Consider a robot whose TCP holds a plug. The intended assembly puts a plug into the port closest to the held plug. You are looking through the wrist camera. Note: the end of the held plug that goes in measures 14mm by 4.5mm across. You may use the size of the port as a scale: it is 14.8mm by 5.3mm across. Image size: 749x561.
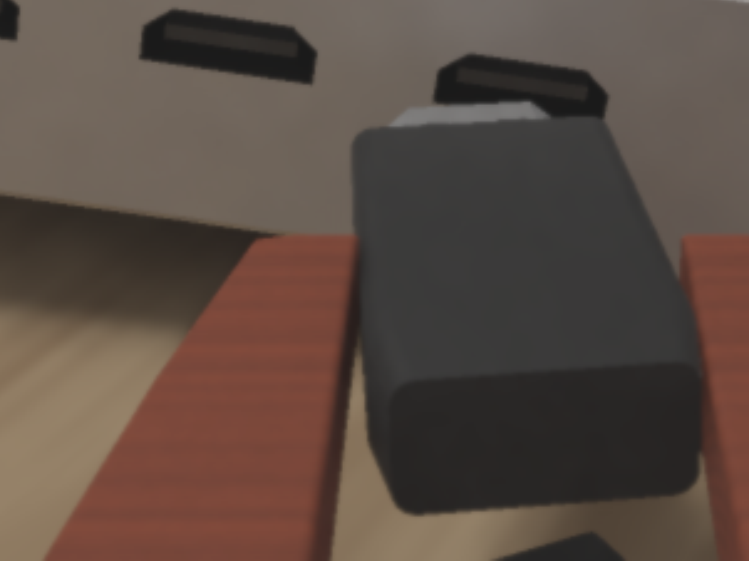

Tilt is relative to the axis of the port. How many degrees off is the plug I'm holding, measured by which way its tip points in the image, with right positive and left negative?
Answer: -7°

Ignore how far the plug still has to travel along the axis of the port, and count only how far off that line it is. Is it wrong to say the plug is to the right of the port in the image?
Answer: Yes

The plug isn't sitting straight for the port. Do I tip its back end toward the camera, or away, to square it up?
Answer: Away

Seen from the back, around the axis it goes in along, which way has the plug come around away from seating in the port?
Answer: Counterclockwise

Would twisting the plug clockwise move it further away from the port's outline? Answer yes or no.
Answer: No

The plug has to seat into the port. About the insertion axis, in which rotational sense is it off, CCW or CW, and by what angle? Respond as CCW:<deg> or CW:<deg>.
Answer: CCW:10
